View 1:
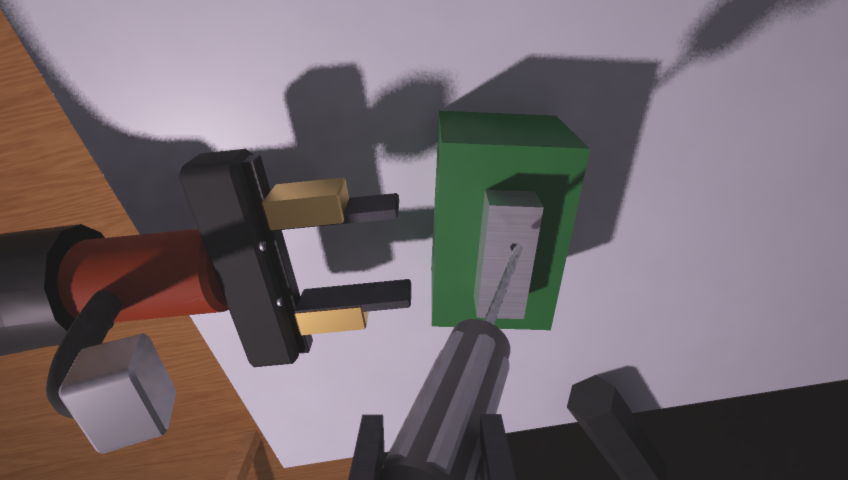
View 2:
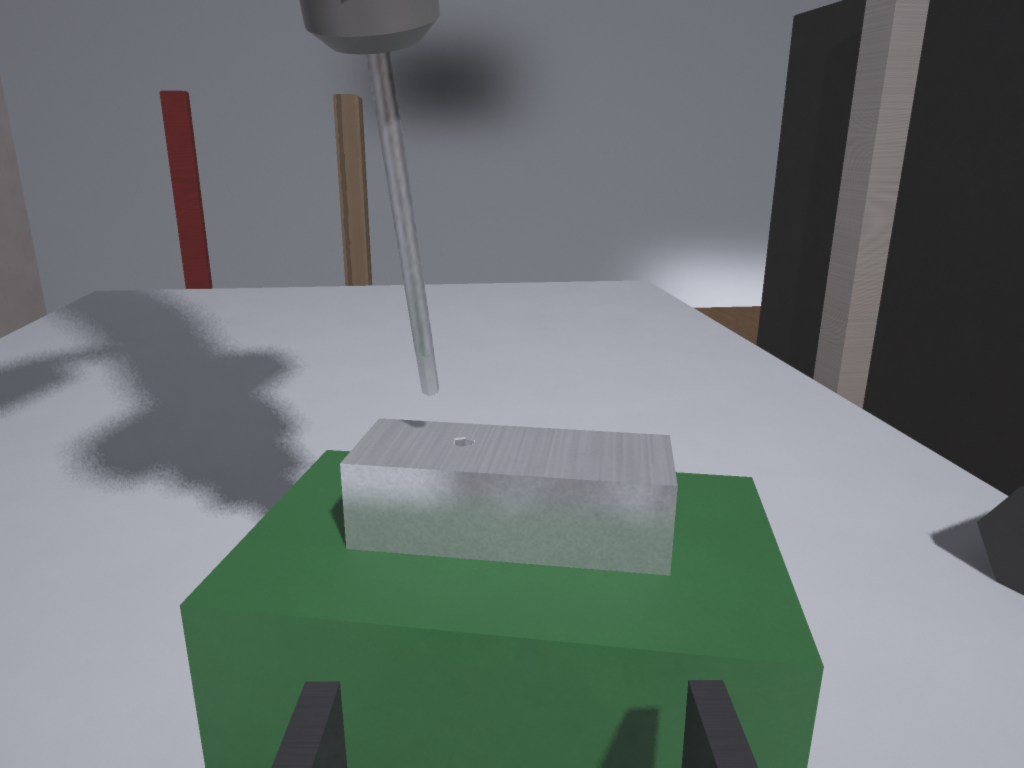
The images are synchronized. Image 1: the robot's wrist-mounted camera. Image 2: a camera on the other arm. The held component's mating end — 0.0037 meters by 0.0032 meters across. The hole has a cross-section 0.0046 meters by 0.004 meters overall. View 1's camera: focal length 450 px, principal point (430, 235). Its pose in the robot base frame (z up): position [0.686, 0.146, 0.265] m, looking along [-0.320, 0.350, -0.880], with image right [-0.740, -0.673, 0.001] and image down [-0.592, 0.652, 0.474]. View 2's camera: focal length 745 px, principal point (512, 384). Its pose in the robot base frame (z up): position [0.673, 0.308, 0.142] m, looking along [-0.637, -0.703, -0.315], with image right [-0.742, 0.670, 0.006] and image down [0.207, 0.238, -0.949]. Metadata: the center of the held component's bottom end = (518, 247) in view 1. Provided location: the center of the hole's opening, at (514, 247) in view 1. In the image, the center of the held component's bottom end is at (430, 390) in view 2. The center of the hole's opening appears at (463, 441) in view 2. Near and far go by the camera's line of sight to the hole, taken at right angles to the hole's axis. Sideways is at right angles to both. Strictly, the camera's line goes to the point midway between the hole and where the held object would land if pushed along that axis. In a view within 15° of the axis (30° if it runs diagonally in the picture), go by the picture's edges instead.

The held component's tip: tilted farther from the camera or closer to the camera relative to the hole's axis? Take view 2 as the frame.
farther
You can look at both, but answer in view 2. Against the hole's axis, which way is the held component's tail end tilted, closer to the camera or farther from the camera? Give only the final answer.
closer
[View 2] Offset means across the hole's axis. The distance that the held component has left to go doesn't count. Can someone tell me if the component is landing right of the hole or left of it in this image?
It's landing left of it.
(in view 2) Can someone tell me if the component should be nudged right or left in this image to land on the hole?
It should be nudged right.
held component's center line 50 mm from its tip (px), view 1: (493, 311)
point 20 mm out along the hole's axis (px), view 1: (522, 270)
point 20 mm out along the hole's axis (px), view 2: (461, 347)
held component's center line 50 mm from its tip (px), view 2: (392, 145)
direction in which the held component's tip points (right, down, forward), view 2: [0.05, 0.78, 0.62]
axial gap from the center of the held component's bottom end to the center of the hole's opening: 11 mm
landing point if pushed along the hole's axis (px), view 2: (432, 441)
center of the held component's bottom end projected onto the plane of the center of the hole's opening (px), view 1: (514, 235)
